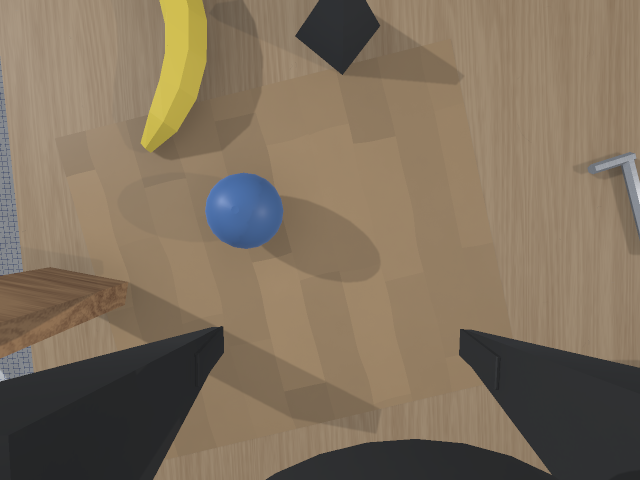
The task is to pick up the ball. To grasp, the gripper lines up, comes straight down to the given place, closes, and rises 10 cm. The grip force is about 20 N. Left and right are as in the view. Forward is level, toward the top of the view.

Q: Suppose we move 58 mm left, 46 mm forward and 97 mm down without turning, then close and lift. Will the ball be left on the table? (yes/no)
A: no

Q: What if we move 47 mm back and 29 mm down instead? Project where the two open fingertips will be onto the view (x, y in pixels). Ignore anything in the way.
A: [243, 405] and [431, 407]

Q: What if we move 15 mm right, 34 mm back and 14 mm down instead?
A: [265, 398] and [474, 400]

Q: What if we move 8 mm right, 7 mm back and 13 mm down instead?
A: [250, 342] and [462, 344]

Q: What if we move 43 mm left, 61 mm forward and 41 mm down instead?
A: [165, 201] and [347, 203]

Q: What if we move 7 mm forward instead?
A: [223, 323] and [459, 326]

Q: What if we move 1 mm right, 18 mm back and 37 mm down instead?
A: [247, 345] and [428, 346]

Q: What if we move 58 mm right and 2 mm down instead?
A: [361, 337] and [592, 339]
